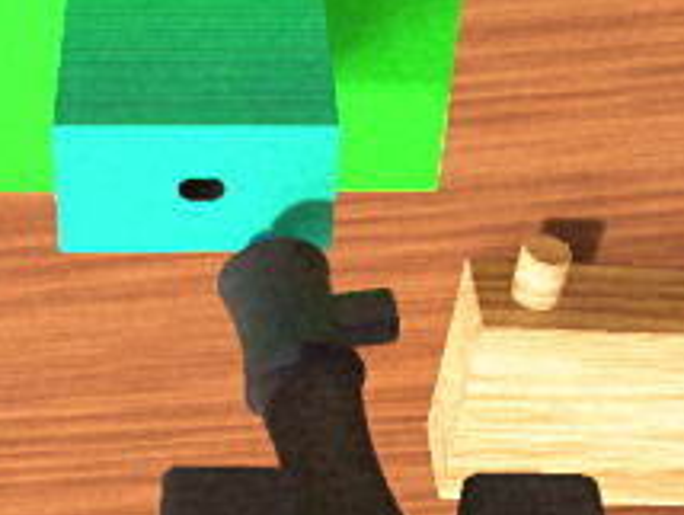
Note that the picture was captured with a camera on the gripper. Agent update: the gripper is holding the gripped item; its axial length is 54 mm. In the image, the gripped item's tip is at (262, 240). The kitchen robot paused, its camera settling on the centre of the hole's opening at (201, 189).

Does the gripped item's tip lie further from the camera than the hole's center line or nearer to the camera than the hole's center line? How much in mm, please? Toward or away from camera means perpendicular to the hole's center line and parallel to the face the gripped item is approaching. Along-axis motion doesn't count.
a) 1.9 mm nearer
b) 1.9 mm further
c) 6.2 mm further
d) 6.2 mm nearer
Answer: c
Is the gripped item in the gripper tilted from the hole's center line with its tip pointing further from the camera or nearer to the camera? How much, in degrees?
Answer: further, 0.3°
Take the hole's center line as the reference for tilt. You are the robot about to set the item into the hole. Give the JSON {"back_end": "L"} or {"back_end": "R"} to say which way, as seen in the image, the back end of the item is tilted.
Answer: {"back_end": "R"}
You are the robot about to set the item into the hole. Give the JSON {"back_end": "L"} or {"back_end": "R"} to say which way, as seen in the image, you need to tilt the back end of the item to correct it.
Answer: {"back_end": "L"}
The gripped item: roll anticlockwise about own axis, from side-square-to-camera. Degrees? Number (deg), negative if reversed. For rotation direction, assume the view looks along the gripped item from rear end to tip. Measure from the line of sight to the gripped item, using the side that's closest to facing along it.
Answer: -14.1
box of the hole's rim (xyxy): [178, 177, 225, 201]
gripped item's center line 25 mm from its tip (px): (325, 449)
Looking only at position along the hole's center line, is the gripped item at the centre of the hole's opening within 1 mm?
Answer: yes
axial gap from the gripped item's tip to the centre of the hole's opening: 0.4 mm
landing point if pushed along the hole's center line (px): (262, 237)
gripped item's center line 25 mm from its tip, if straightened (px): (276, 455)
